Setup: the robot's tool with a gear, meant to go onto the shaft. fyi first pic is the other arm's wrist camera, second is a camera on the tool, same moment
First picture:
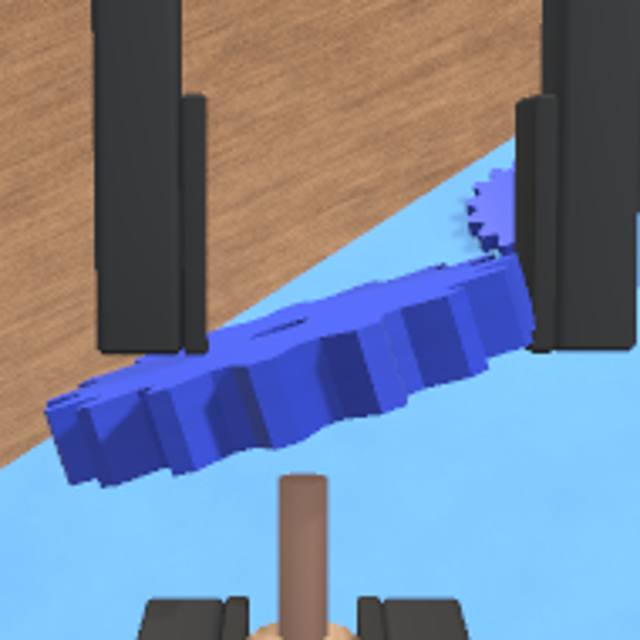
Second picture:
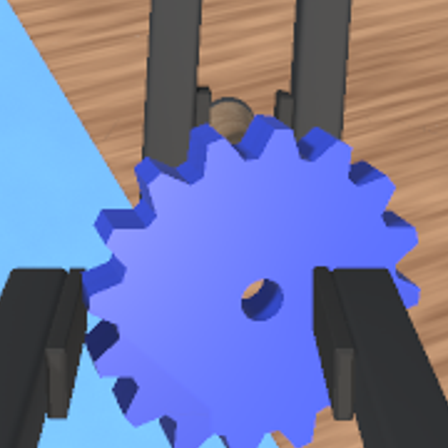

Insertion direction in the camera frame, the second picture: [0.02, -0.19, 0.98]
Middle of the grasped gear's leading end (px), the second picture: (243, 278)
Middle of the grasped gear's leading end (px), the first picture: (301, 399)
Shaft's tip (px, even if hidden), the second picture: (241, 245)
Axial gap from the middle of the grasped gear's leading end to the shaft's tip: 7.8 mm
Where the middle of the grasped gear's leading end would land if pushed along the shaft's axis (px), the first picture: (301, 474)
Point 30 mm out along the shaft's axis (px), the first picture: (303, 183)

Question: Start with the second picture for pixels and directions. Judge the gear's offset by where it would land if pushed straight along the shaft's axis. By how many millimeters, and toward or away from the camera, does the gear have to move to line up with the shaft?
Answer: 2.2 mm toward the camera.
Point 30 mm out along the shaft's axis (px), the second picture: (251, 332)
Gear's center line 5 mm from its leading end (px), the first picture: (287, 353)

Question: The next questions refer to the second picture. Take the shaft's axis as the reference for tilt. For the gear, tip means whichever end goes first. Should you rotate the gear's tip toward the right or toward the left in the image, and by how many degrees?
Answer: Toward the right, 17.4°

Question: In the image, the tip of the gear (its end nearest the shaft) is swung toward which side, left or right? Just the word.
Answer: left
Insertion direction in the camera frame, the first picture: [0.00, 1.00, 0.10]

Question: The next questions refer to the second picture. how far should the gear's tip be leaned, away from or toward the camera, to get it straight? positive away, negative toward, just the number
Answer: +2.8°

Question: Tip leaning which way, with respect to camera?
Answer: Toward the camera.
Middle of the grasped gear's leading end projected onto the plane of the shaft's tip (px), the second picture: (241, 258)
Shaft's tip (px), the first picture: (303, 478)

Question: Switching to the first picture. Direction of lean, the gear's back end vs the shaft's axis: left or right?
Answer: Left

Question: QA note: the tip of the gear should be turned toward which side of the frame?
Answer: Left

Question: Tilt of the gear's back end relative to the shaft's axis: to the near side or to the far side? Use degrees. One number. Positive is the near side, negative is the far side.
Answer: 0.3
